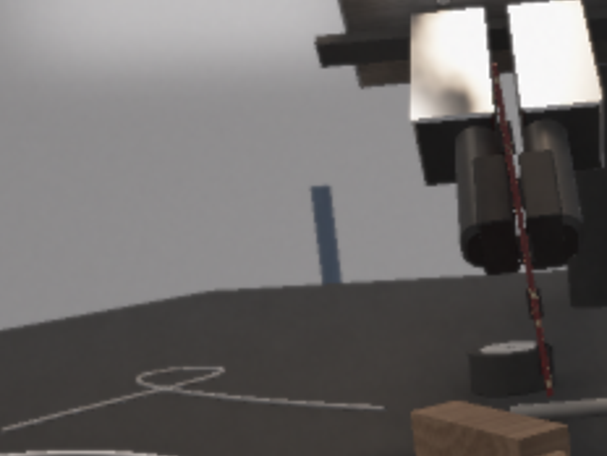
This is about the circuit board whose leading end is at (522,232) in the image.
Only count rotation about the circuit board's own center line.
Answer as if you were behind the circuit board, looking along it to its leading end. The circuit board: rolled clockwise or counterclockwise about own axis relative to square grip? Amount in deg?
3.1° clockwise
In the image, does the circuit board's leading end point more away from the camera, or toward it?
Toward
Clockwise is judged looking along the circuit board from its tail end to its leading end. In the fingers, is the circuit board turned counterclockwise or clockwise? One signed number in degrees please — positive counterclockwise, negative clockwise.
-3.1
